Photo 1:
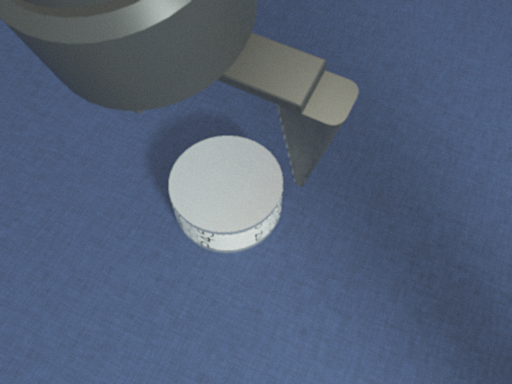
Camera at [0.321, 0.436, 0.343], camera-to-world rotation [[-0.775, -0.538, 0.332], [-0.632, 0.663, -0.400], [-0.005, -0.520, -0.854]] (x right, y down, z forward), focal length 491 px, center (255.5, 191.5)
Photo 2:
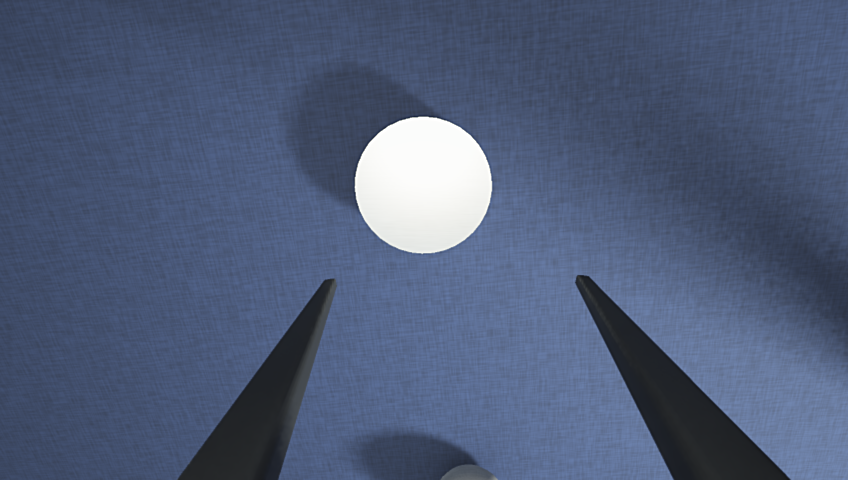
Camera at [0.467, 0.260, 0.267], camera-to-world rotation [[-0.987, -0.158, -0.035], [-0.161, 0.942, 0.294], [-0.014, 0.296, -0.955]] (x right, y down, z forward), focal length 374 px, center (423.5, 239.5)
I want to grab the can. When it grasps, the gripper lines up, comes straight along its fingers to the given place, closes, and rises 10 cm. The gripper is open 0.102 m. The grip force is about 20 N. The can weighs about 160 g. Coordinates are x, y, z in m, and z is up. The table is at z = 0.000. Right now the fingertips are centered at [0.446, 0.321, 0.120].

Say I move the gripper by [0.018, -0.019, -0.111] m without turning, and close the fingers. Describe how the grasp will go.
It's held firmly, and lifts cleanly.

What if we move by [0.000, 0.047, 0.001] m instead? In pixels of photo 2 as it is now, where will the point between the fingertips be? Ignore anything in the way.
[436, 375]

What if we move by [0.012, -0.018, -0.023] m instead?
[434, 221]

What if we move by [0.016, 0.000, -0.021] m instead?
[419, 258]

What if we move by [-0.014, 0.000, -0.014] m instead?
[483, 274]
